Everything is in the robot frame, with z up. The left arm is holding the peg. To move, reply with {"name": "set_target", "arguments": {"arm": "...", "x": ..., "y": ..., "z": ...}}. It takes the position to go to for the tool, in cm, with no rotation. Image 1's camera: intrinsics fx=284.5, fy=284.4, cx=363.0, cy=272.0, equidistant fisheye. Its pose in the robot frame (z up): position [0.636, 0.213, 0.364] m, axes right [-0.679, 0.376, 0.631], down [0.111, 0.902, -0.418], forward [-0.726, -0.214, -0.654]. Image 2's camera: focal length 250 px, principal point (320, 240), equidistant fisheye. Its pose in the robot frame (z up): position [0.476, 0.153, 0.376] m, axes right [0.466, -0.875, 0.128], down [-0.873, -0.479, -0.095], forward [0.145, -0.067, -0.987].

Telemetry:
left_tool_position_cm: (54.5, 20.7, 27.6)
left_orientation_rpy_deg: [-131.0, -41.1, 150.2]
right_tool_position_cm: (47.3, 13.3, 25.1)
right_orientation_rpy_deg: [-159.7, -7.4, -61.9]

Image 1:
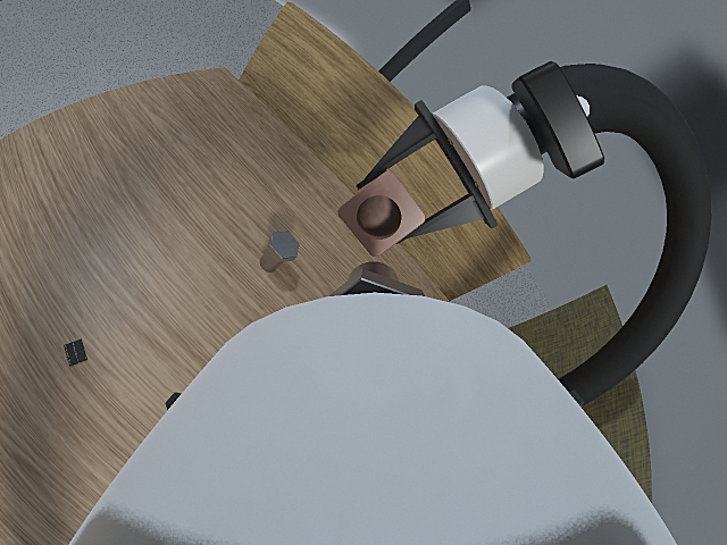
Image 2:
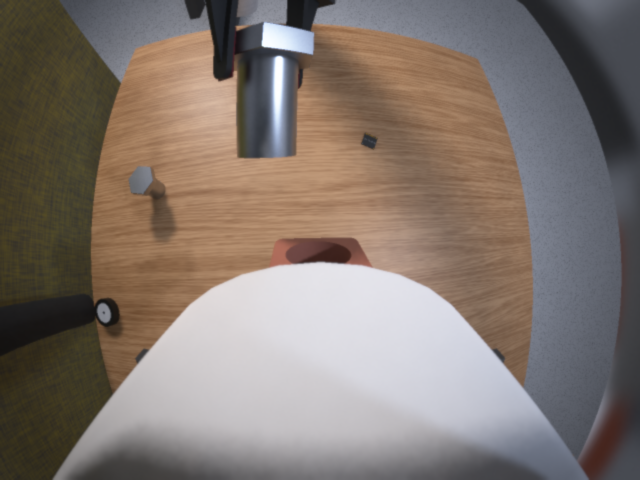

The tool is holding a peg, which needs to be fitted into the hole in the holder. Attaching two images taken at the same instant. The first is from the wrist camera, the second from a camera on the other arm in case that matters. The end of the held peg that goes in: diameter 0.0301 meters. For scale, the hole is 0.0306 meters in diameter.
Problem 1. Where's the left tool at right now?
(54.5, 20.7, 27.6)
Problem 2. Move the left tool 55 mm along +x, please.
{"name": "set_target", "arguments": {"arm": "left", "x": 60.0, "y": 20.7, "z": 27.6}}
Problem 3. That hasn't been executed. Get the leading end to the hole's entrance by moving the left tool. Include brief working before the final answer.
Now at (54.5, 20.7, 27.6)
Move by (-3.1, -4.6, 0.2)
x: 54.5 - 3.1 = 51.4
y: 20.7 - 4.6 = 16.1
z: 27.6 + 0.2 = 27.8
Answer: {"name": "set_target", "arguments": {"arm": "left", "x": 51.4, "y": 16.1, "z": 27.8}}
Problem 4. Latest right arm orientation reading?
[-159.7, -7.4, -61.9]
